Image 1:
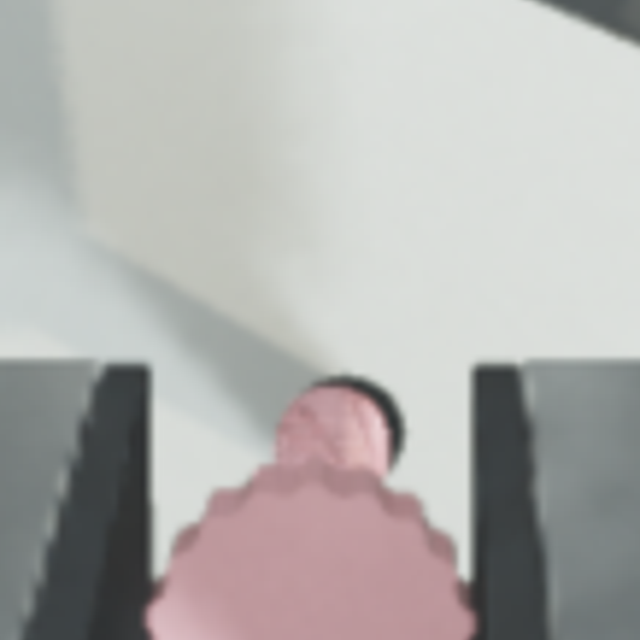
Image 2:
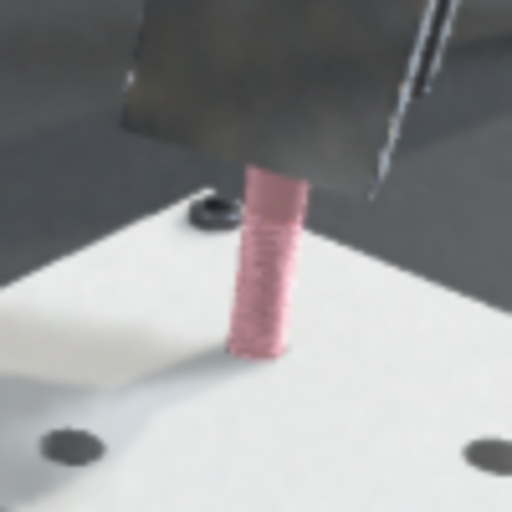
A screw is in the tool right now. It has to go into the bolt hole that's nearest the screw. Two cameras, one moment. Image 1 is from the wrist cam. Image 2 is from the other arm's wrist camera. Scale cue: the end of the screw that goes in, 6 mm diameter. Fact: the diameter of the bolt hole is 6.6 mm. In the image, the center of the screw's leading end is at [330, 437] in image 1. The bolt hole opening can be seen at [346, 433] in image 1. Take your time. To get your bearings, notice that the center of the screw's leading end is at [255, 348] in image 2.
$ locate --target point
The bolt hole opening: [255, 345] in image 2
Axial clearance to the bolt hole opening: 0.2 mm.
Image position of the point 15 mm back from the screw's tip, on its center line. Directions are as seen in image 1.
[321, 526]
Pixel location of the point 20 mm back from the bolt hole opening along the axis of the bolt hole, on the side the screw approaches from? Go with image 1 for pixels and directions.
[337, 555]
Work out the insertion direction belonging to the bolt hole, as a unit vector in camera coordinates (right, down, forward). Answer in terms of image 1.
[0.00, -0.06, 1.00]
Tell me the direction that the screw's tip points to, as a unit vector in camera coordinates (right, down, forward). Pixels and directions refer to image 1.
[0.00, -0.06, 1.00]
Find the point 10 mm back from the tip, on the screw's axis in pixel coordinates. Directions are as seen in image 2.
[267, 262]
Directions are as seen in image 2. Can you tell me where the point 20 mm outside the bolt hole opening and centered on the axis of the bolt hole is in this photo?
[279, 168]
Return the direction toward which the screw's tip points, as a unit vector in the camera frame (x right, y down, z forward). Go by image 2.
[0.02, 0.83, 0.56]
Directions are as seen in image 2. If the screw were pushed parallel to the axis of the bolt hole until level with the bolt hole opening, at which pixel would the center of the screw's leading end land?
[255, 349]
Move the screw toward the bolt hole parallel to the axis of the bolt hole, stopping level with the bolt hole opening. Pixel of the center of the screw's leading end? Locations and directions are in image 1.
[330, 437]
